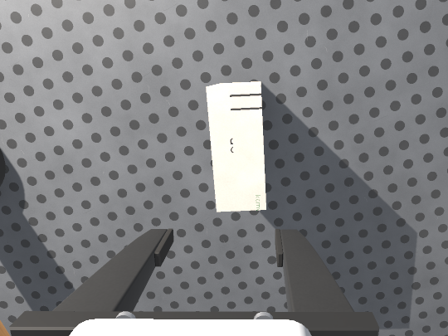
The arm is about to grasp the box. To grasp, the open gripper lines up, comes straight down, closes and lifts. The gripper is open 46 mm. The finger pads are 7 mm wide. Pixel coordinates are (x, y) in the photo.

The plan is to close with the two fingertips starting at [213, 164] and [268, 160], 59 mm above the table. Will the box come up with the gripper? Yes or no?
Yes
